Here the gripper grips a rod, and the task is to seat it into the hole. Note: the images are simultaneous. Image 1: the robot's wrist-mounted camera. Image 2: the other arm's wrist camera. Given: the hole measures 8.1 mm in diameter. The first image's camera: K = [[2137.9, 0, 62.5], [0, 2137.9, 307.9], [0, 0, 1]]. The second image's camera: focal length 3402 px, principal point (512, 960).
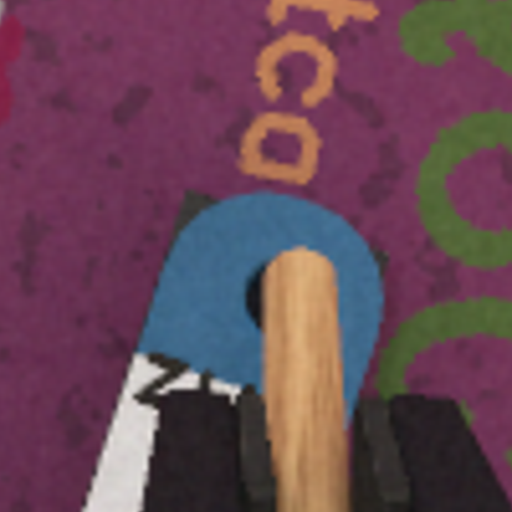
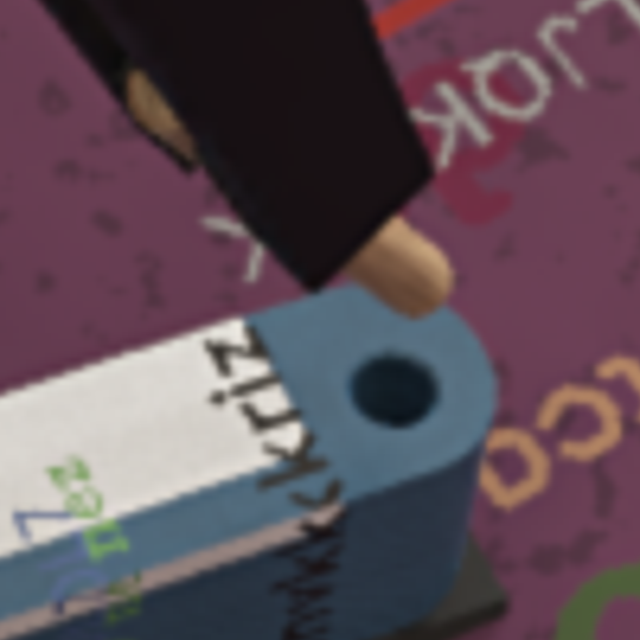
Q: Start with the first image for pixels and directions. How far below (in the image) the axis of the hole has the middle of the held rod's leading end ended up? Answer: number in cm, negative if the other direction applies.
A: -0.08
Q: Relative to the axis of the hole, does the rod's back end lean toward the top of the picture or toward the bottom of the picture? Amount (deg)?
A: Down, 34 deg
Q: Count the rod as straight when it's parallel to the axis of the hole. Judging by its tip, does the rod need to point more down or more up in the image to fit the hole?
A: down
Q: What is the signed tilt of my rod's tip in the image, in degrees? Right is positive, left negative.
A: 3°
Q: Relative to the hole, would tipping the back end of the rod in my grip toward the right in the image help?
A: Yes
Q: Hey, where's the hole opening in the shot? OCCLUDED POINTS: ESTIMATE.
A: (287, 298)
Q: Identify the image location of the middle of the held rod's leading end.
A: (299, 276)
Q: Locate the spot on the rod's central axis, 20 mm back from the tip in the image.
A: (303, 389)
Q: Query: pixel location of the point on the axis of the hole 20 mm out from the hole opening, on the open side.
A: (301, 280)
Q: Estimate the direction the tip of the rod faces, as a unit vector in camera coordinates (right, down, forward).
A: [0.08, -0.49, 0.87]
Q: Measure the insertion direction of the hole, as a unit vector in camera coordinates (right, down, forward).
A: [0.04, 0.08, 1.00]
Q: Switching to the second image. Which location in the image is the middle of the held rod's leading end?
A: (419, 284)
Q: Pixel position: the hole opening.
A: (394, 389)
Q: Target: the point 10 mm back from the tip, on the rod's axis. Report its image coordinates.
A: (381, 254)
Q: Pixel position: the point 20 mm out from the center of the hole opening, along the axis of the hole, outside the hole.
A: (417, 253)
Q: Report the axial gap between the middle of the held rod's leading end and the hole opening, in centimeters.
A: 1.52 cm
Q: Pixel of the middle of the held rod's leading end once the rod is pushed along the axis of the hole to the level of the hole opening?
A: (401, 385)
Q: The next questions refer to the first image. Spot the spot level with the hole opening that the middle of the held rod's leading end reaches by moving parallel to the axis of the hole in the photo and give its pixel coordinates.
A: (288, 291)
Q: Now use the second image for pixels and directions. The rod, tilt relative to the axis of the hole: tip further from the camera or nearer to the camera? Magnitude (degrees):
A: Further, 26 deg
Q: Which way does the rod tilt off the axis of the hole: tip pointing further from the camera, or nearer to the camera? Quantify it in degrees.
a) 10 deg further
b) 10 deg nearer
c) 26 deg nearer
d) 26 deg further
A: d
